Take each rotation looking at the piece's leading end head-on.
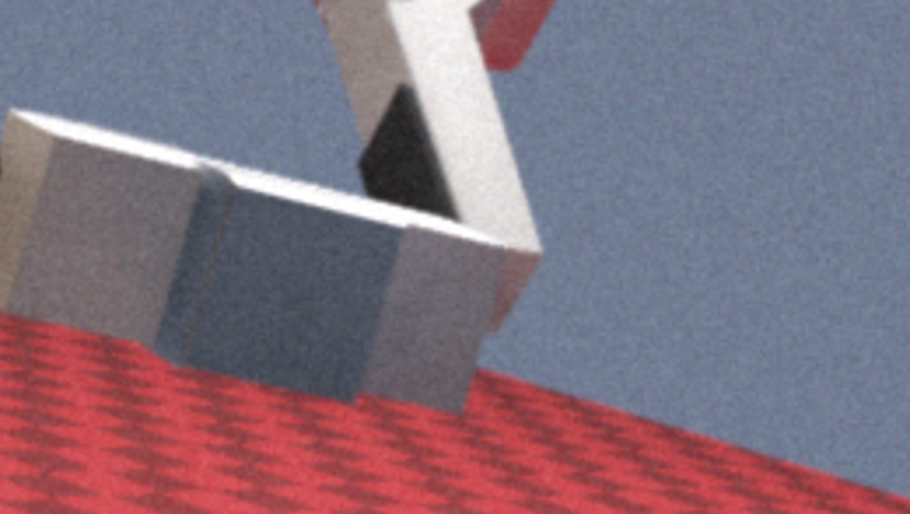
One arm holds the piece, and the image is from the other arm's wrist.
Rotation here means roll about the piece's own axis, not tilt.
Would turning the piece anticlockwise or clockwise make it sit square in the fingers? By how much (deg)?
5° anticlockwise
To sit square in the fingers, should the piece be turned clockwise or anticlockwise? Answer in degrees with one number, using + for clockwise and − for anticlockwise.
-5
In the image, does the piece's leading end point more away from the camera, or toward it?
Toward
